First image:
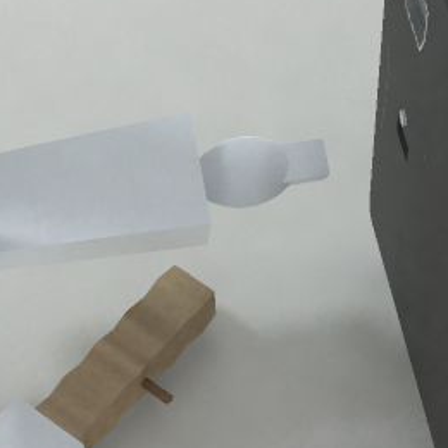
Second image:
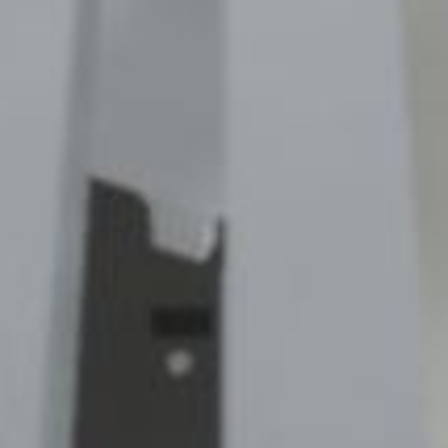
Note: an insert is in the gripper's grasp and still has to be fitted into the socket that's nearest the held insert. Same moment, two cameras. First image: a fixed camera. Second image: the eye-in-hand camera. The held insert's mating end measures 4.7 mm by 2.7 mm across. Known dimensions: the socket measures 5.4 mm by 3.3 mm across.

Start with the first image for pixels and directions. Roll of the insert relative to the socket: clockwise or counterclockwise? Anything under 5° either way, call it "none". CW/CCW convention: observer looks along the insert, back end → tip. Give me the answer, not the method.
clockwise

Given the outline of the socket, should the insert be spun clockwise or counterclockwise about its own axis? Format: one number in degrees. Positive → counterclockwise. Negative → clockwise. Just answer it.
21.6

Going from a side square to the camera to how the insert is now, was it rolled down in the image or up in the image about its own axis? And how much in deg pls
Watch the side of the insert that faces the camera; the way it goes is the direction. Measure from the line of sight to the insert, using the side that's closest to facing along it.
up, 13.3°

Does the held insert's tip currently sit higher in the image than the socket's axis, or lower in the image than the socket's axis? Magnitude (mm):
lower, 1 mm

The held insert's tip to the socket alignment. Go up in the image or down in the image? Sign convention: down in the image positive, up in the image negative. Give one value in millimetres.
-1

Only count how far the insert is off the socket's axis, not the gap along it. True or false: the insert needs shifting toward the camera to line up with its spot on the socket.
True
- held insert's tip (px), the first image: [325, 158]
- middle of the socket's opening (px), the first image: [402, 139]
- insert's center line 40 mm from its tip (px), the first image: [9, 211]
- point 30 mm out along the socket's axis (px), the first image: [166, 179]
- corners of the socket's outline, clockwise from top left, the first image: [398, 114], [408, 148], [406, 164], [396, 130]
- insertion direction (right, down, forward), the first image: [0.98, -0.18, 0.11]
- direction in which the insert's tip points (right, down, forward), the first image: [0.98, -0.18, 0.11]
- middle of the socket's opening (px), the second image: [180, 321]
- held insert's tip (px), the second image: [184, 243]
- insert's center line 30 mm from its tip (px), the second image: [175, 24]
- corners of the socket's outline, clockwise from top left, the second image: [151, 306], [211, 306], [210, 337], [150, 336]
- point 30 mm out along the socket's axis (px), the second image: [170, 123]
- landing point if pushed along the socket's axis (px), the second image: [187, 301]
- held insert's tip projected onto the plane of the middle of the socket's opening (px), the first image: [400, 145]

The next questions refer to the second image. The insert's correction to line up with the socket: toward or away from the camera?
Toward

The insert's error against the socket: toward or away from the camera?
Away
